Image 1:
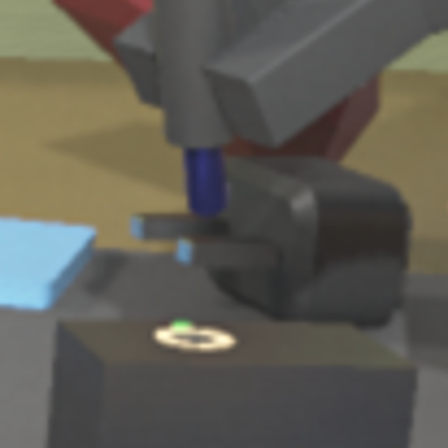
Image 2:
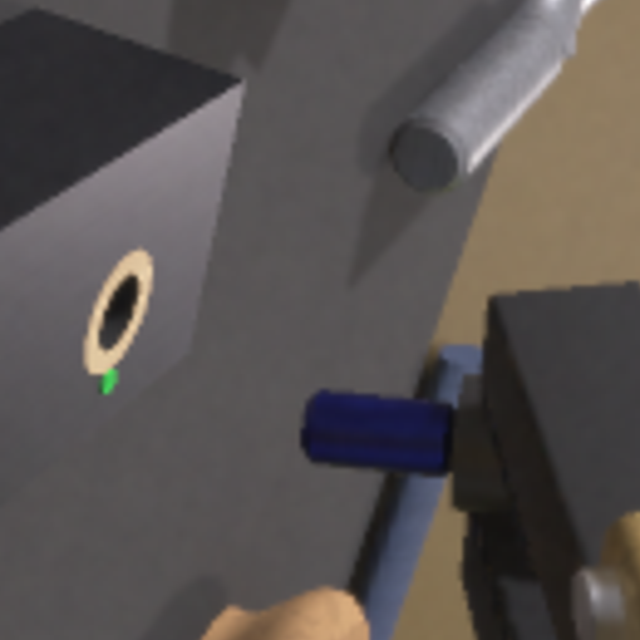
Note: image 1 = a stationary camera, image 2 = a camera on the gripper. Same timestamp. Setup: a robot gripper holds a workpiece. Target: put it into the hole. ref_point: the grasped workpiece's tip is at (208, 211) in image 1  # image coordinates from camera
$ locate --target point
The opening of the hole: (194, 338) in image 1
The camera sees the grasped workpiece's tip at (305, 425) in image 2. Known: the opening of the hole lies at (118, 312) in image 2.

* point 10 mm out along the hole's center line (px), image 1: (201, 264)
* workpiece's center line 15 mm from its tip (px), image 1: (199, 105)
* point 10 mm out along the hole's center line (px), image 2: (237, 360)
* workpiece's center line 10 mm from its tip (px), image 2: (444, 440)
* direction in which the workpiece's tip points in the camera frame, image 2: [-0.97, -0.09, 0.24]
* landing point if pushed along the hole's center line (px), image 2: (106, 344)
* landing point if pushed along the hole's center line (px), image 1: (196, 334)
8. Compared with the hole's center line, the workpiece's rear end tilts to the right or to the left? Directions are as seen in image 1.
left
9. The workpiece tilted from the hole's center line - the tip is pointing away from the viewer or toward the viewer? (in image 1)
away
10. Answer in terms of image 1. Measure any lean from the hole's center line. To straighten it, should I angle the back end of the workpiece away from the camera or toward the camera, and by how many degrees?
Away from the camera, 15 degrees
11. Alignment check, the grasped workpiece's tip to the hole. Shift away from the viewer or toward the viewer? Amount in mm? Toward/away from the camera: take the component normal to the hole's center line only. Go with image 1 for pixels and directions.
toward, 2.6 mm
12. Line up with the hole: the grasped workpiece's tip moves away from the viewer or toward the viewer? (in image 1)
toward
